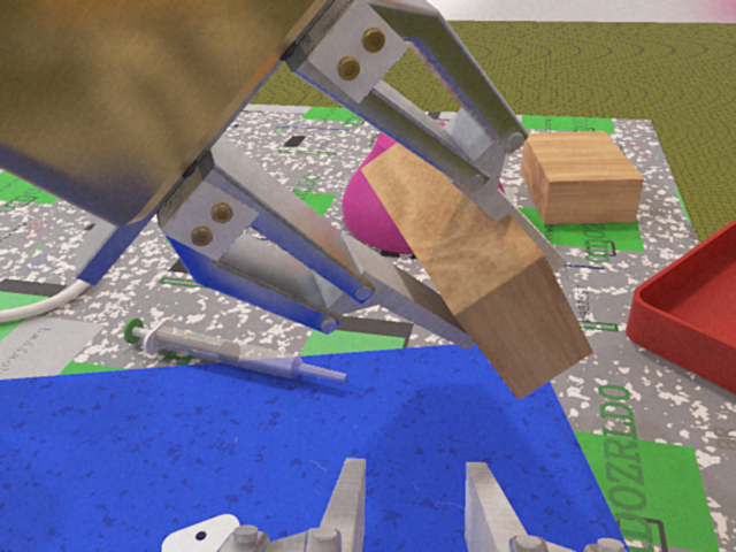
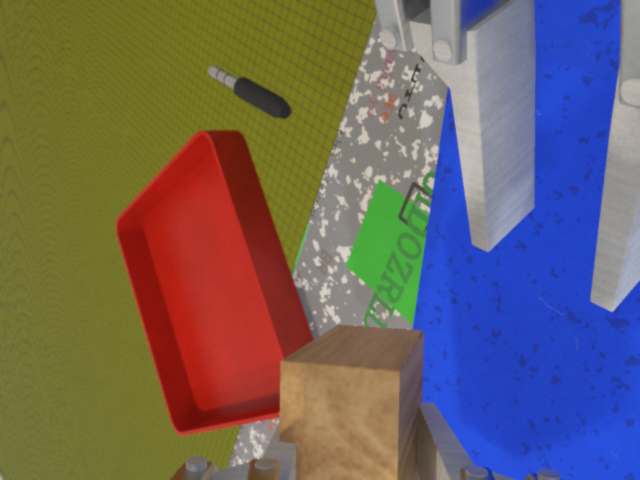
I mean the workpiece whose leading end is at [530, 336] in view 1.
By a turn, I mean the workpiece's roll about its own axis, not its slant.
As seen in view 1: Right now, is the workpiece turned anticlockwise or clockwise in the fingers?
clockwise
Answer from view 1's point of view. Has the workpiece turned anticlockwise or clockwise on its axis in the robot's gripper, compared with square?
clockwise
